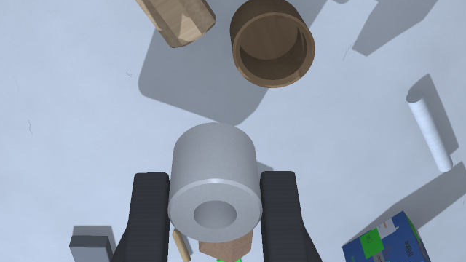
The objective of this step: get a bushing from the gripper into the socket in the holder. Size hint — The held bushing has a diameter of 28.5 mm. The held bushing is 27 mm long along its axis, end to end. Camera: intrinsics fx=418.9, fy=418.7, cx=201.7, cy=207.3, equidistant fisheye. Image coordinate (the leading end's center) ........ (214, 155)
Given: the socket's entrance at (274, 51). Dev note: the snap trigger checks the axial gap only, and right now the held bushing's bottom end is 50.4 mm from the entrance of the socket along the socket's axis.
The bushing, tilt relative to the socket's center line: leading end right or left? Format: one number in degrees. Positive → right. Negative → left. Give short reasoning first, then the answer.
Leading end at (214, 155)
20 mm back along its center line: (214, 197)
If it were straight, that would be at (214, 194)
The difference has a component of 0.7 px left
At about 3.21 px/mm, that's 0.7 / 3.21 = 0.2 mm
Its rear end leans asin(0.2 / 20) = 1° that way, so its leading end points right
Answer: +1
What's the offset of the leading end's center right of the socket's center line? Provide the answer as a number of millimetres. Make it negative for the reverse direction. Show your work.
Leading end at (214, 155), socket at (274, 51)
Gap along the axis ≈ 50.4 mm
Pushed straight in, it lands at (213, 88)
Its miss has a component of 66.4 px left
Scale that way ≈ 2.31 px/mm
Offset = 66.4 / 2.31 = 28.7 mm
Answer: -28.7
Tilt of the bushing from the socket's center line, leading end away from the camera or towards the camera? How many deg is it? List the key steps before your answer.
Leading end at (214, 155)
20 mm back along its center line: (214, 197)
If it were straight, that would be at (214, 194)
The difference has a component of 3.1 px away from the camera
At about 2.42 px/mm, that's 3.1 / 2.42 = 1.3 mm
Its rear end leans asin(1.3 / 20) = 4° that way, so its leading end points towards the camera
Answer: 4° towards
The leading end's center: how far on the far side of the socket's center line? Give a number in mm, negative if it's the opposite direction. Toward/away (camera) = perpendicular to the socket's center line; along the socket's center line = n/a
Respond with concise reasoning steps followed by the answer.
Leading end at (214, 155), socket at (274, 51)
Gap along the axis ≈ 50.4 mm
Pushed straight in, it lands at (213, 88)
Its miss has a component of 27.6 px away from the camera
Scale that way ≈ 2.06 px/mm
Offset = 27.6 / 2.06 = 13.4 mm
Answer: +13.4
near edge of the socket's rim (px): (270, 19)
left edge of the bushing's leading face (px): (174, 161)
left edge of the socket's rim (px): (240, 56)
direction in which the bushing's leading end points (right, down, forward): [0.01, -0.74, 0.68]
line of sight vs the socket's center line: 24°
